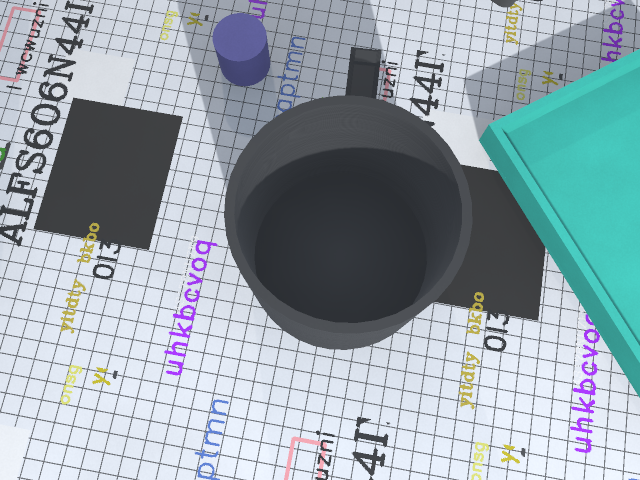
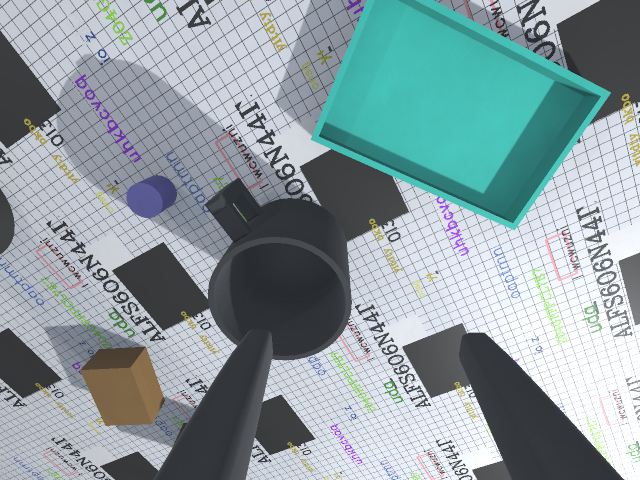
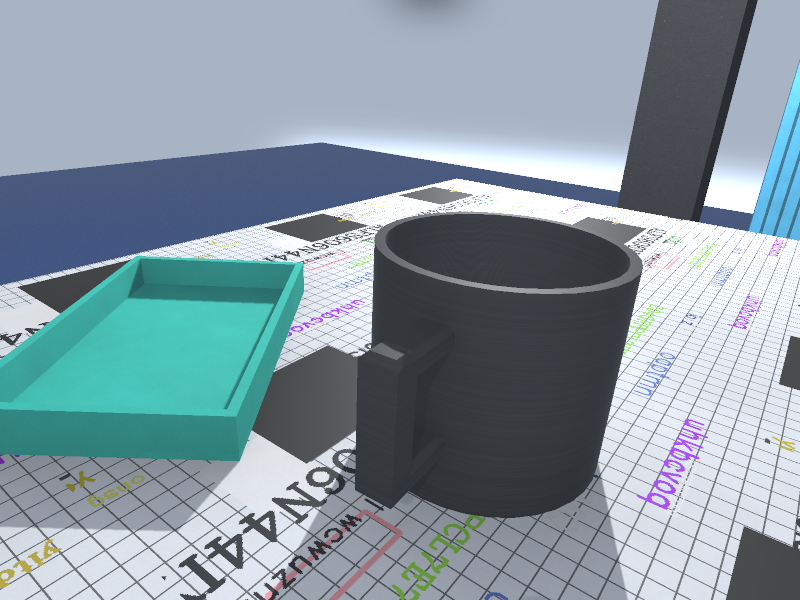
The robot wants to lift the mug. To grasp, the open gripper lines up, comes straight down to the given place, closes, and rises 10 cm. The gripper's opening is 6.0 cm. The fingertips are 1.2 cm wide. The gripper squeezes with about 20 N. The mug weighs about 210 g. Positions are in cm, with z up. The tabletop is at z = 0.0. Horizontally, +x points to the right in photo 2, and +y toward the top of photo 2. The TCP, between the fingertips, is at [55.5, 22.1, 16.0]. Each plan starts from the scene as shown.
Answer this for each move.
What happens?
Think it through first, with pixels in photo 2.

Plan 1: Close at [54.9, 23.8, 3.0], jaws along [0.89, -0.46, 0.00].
Open fingertips: [298, 166] and [381, 209]
Their height above the table: 3.0 cm
Way in: clear.
Between the pads: nothing. They close 1.9 cm to the side of it.
Answer: The fingers miss it, and close on air.

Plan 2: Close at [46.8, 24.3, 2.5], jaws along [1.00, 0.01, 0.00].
Open fingertips: [172, 177] and [263, 177]
Their height above the table: 2.5 cm
Way in: clear.
The fingers overlap it by 3.9 cm from their tips.
They meet a corner or a slope.
That's too steep for friction to hold.
Answer: It slips out as the fingers close.

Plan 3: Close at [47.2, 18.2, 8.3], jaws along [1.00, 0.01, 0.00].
Open fingertips: [153, 306] and [256, 307]
Their height above the table: 8.3 cm
Way in: clear.
Between the pads: nothing. They close 0.8 cm short of it.
Answer: The fingers miss it, and close on air.

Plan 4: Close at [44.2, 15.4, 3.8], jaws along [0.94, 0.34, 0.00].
Open fingertips: [153, 314] and [226, 291]
Their height above the table: 3.8 cm
Way in: a finger hits the mug at [220, 327].
Answer: A finger hits the mug on the way in.

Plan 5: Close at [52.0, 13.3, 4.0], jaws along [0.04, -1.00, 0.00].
Open fingertips: [294, 296] and [299, 363]
Their height above the table: 4.0 cm
Way in: clear.
The fingers overlap it by 3.5 cm from their tips.
Width at the pads: 0.3 cm
Once gripped, the pads press on it about 10° from head-on.
Weight: about 210 g
Center of mass: [283, 262], 4.6 cm horizontally from the middle of where it's gripped
The pads can hold that.
Answer: It's held firmly, and lifts cleanly.

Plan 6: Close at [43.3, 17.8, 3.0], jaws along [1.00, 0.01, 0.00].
Open fingertips: [135, 268] and [217, 269]
Their height above the table: 3.0 cm
Way in: a finger hits the mug at [208, 304].
Answer: A finger hits the mug on the way in.
